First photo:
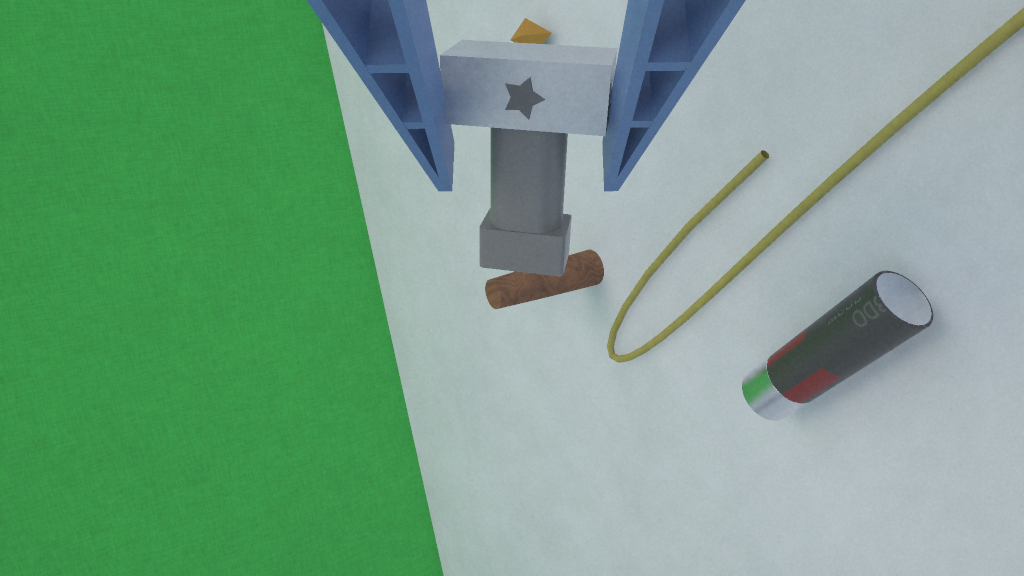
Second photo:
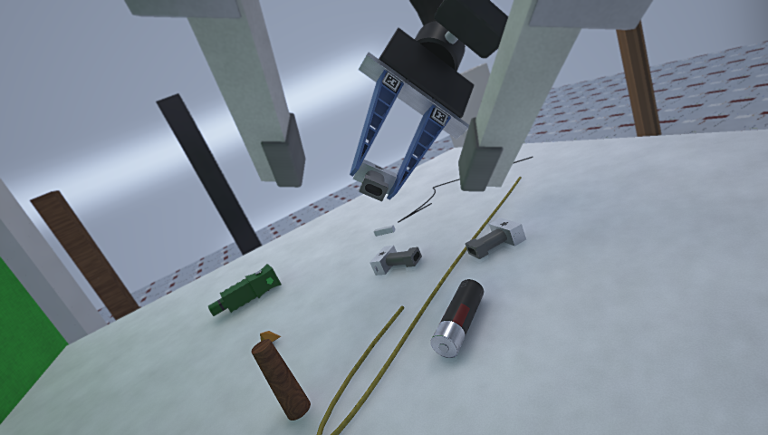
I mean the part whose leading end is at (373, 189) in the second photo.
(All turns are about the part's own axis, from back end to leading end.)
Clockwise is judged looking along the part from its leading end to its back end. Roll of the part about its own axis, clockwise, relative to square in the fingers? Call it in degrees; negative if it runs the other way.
-10
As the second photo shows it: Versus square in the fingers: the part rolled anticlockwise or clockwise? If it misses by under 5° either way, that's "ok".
anticlockwise
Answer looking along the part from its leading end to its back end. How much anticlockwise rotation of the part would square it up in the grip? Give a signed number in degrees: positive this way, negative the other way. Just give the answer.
-10
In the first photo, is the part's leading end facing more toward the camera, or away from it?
away
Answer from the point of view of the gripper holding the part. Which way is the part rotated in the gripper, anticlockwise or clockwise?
clockwise
